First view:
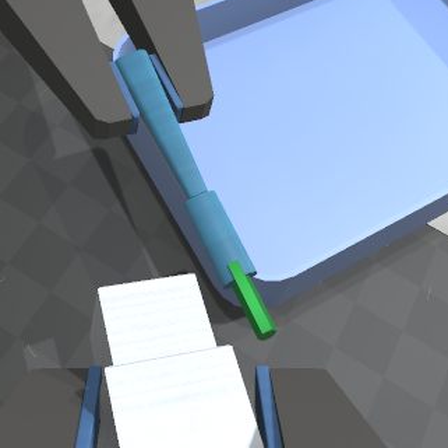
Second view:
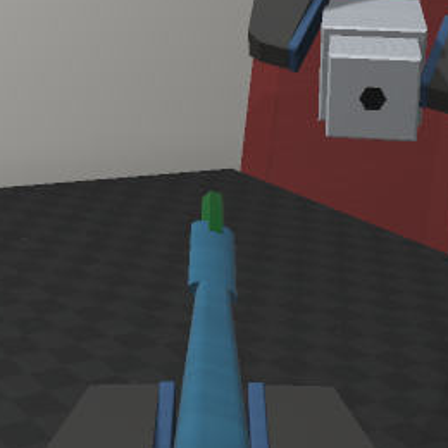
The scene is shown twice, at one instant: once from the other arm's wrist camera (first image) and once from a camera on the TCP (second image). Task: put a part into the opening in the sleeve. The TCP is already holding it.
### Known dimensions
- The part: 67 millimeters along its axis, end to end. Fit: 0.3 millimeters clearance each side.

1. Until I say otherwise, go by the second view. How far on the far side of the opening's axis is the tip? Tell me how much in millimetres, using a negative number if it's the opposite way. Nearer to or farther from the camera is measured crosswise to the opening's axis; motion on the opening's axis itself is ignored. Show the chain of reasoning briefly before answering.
The second view: tip at (213, 200), opening at (372, 98)
The first view: tip at (267, 335), opening at (140, 303)
Let g be the gap along the axis, d the offset away from the second view's camera, and s the offset to the right in the second view
s ≈ -21.7 mm
In the second view it looks 15.2 mm out along the axis: 0.31 g + 0.93 d + 0.21 s = 15.2
In the first view it looks -10.5 mm out along the axis: 0.89 g - 0.46 d + 0.05 s = -10.5
Solving: g = 0.3 mm, d = 21.1 mm
So: 21.1
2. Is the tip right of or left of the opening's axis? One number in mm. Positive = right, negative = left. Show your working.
Tip at (213, 200), opening at (372, 98)
Gap along the axis ≈ 0.4 mm
Pushed straight in, it lands at (213, 199)
Its miss has a component of 139.6 px left
Scale that way ≈ 6.44 px/mm
Offset = 139.6 / 6.44 = 21.7 mm
So: -21.7
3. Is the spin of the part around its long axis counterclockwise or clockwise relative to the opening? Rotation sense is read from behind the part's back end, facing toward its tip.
Clockwise
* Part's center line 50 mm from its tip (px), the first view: (159, 119)
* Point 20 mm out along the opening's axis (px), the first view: (113, 191)
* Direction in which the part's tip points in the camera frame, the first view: [0.38, 0.66, -0.65]
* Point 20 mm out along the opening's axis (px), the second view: (375, 145)
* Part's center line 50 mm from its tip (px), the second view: (211, 387)
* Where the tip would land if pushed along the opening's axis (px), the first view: (268, 337)
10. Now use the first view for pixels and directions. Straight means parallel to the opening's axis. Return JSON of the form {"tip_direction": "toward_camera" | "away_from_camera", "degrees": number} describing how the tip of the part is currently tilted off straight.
{"tip_direction": "away_from_camera", "degrees": 2}
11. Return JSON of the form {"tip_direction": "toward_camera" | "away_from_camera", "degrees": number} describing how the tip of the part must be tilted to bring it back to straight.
{"tip_direction": "toward_camera", "degrees": 2}
